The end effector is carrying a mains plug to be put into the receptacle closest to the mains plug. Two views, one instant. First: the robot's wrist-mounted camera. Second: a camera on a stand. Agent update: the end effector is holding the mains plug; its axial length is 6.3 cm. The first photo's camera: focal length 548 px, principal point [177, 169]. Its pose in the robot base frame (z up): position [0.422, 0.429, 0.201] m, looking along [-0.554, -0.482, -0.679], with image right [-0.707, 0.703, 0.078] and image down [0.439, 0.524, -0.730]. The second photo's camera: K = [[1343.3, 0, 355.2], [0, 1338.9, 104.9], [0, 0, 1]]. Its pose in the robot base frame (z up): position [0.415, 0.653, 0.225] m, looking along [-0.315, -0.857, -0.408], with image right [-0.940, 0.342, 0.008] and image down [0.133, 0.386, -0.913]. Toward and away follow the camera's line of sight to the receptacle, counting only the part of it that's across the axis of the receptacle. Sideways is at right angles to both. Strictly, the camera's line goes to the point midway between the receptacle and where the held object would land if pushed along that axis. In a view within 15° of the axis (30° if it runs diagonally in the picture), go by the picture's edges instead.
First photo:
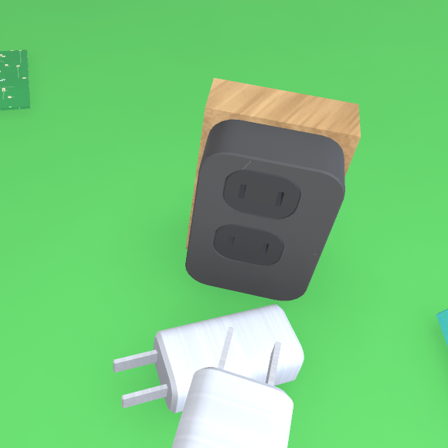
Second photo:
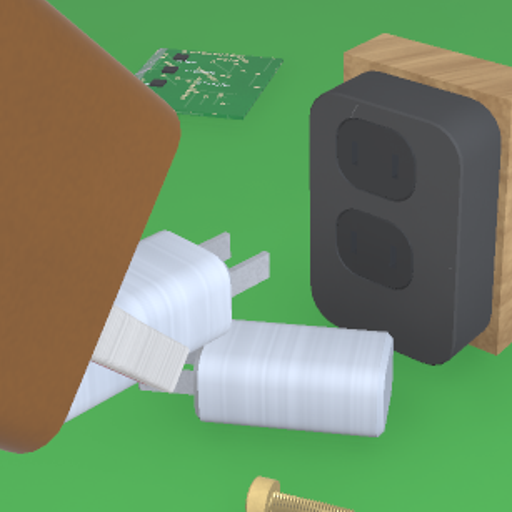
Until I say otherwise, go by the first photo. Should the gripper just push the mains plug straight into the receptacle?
Not yet. Tilt the mains plug's tail end 5 degrees right, pivoting on its tip. Shift the mains plug 3 mm left and 2 mm toward the camera. Then slide it straight in.
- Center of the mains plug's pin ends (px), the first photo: [252, 340]
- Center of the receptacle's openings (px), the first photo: [260, 195]
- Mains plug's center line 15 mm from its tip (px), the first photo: [241, 392]
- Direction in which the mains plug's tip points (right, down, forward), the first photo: [0.29, -0.63, 0.72]
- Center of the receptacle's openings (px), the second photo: [374, 159]
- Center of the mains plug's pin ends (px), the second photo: [248, 253]
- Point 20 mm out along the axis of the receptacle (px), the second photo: [327, 188]
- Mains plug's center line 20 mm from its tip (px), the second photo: [181, 287]
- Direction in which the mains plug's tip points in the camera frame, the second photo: [0.67, -0.29, 0.69]
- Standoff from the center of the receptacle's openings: 53 mm
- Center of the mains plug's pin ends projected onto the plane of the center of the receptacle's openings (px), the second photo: [384, 169]
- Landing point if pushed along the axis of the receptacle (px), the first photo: [269, 201]
